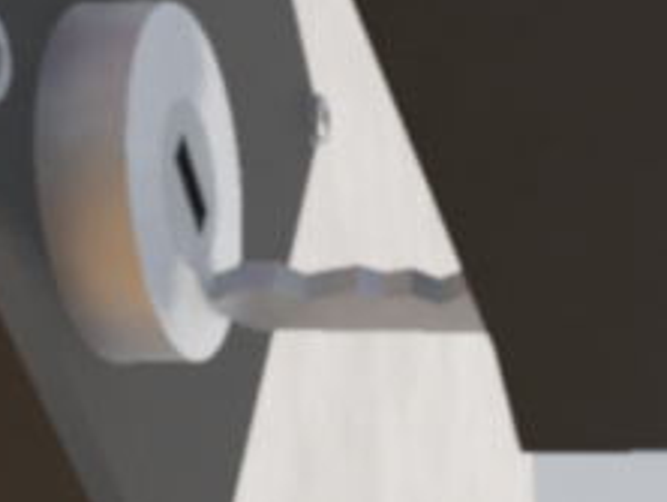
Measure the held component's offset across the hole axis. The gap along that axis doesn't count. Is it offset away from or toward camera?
Away
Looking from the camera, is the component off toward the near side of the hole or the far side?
Far side
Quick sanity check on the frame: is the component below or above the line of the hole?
Below
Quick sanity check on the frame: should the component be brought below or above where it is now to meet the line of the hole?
Above
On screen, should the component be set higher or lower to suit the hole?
higher
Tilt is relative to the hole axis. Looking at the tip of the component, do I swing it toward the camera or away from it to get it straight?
Away
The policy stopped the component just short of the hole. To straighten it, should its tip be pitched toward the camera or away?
Its tip should be pitched away from the camera.
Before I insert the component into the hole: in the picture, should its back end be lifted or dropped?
Lifted
